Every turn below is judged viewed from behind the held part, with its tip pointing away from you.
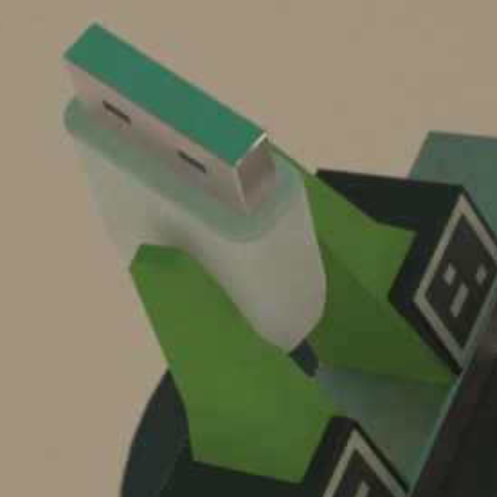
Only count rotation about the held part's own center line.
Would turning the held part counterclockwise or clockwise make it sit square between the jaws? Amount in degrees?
Clockwise, 16°
